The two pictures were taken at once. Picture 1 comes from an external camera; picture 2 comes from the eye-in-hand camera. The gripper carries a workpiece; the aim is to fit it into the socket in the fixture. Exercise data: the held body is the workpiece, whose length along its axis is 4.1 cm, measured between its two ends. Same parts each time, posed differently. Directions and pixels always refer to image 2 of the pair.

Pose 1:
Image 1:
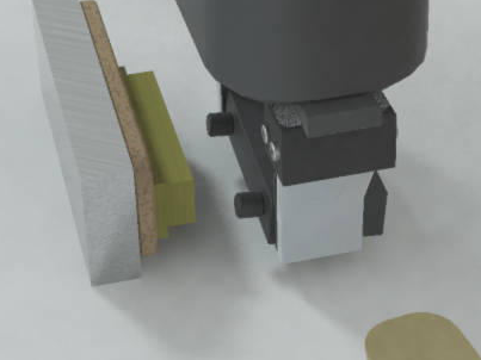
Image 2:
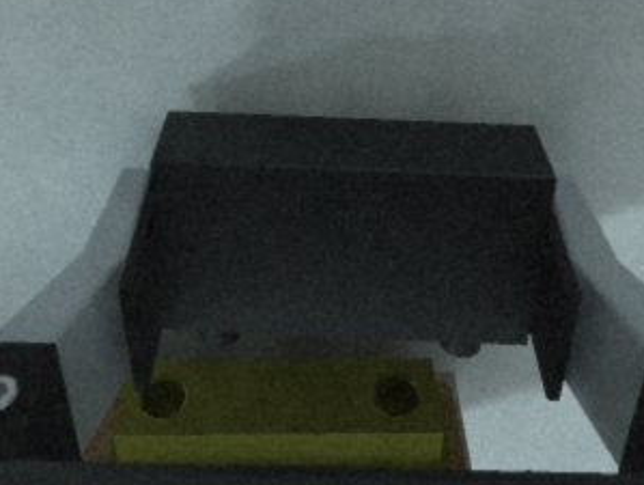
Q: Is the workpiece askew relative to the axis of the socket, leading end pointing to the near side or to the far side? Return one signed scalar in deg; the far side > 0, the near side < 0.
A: -5
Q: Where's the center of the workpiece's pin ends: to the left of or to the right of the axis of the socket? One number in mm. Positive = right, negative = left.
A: 10.9
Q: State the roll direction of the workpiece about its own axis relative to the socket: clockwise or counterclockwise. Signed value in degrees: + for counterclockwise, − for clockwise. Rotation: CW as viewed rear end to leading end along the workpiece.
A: -2
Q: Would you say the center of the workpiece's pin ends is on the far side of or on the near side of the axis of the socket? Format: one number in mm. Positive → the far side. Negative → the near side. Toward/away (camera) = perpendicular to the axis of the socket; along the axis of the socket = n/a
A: 2.3
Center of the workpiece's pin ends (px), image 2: (339, 338)
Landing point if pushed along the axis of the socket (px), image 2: (339, 383)

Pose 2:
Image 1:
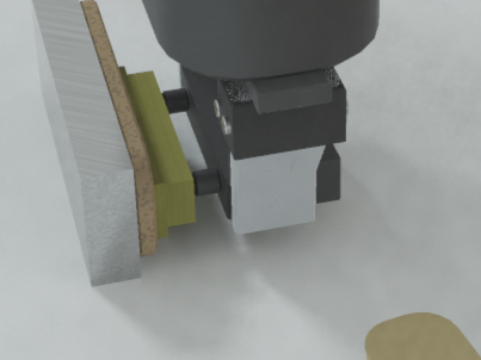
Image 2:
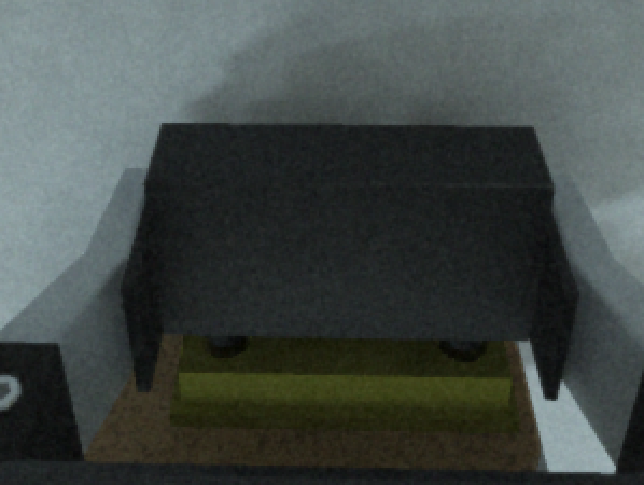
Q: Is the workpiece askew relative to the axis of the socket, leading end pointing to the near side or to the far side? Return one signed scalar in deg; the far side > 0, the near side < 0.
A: 0
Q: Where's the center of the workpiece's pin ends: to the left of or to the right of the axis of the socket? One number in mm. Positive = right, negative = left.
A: 0.0
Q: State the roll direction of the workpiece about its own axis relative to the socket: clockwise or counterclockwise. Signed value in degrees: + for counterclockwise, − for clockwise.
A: 0
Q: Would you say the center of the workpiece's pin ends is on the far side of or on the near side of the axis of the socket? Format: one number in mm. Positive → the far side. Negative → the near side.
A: 0.0
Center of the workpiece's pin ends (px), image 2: (343, 333)
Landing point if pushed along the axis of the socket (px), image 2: (343, 338)
